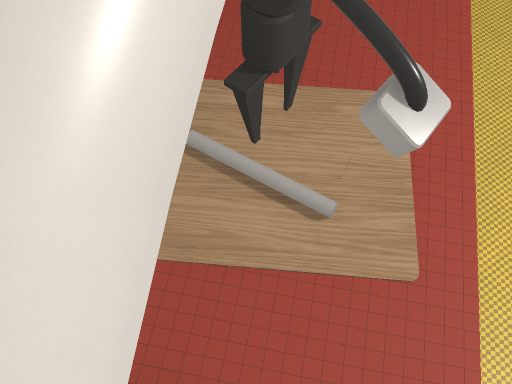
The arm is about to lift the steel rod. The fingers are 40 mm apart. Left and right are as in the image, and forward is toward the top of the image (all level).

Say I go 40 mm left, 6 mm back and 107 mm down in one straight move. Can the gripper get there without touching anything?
No.
